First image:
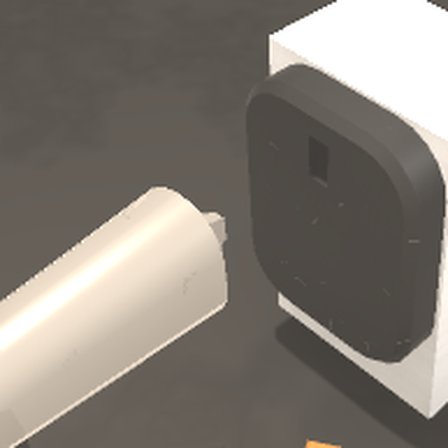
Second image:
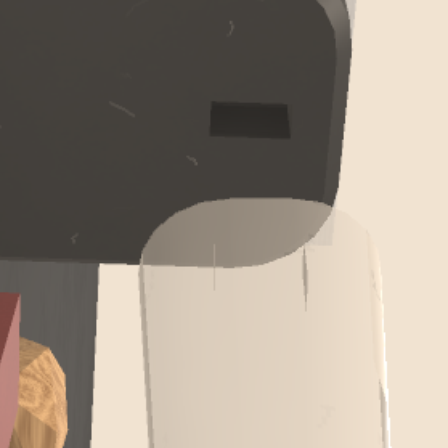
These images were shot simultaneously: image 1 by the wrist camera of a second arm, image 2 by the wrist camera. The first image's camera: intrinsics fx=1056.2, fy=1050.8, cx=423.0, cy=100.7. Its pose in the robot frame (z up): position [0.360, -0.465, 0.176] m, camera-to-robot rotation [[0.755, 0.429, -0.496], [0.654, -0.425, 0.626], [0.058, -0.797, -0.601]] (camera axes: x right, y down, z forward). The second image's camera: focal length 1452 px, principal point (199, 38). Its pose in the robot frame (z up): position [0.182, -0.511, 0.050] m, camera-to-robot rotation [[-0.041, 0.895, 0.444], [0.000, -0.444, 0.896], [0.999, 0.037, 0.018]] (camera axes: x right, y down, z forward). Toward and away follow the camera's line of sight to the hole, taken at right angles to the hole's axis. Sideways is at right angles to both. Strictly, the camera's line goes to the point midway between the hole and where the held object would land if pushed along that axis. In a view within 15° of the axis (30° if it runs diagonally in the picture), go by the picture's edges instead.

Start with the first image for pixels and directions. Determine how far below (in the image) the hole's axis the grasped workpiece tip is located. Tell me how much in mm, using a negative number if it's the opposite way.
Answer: 0

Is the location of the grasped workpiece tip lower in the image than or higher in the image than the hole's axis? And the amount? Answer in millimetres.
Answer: 0 mm

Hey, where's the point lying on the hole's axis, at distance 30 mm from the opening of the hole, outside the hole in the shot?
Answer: (177, 252)

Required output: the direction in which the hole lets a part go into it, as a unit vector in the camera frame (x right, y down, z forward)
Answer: [0.65, -0.43, 0.63]

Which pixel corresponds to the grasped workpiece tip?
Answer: (220, 225)

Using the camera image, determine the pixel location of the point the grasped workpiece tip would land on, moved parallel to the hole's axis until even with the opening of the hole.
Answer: (318, 162)

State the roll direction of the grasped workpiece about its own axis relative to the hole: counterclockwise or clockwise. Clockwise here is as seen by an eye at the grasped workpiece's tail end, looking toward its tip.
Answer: counterclockwise

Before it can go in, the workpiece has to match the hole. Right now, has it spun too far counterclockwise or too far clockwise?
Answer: counterclockwise

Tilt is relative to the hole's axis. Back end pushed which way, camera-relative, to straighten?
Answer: Away from the camera.

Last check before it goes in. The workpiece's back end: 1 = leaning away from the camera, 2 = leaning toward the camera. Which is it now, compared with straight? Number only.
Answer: 2

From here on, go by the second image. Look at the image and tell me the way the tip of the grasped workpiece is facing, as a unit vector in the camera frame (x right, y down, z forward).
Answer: [0.00, -0.49, 0.87]

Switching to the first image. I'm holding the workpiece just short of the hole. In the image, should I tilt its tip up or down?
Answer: Down

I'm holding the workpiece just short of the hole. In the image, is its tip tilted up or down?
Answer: Up

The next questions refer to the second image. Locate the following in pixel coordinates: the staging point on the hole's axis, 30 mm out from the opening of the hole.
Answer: (261, 279)

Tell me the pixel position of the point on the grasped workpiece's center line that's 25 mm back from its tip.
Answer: (267, 408)

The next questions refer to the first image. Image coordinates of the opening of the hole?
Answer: (318, 161)

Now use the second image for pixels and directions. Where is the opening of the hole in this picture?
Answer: (251, 120)

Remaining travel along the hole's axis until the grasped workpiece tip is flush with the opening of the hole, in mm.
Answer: 21 mm

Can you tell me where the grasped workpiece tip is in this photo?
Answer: (256, 227)

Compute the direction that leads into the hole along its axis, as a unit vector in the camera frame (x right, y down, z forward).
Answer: [0.00, -0.44, 0.90]

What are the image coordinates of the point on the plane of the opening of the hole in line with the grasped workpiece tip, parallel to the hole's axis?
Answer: (249, 120)

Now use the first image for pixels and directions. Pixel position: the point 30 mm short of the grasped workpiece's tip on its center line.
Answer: (61, 337)

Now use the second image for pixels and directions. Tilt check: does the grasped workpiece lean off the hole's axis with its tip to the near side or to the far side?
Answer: near side

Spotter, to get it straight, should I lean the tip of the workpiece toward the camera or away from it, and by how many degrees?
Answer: Away from the camera, 3°
